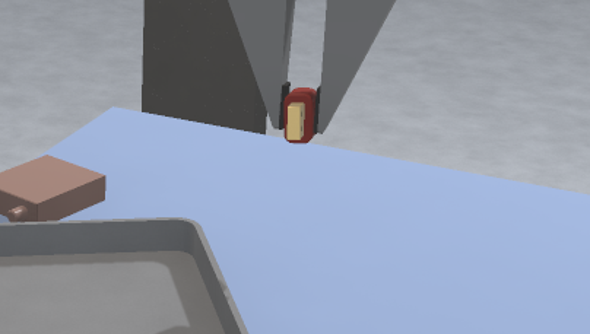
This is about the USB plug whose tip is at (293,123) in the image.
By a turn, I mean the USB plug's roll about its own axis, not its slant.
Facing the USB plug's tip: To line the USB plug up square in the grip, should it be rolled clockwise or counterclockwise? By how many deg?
Clockwise, 4°

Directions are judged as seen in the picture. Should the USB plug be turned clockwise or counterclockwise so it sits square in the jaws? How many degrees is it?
Clockwise, 4°
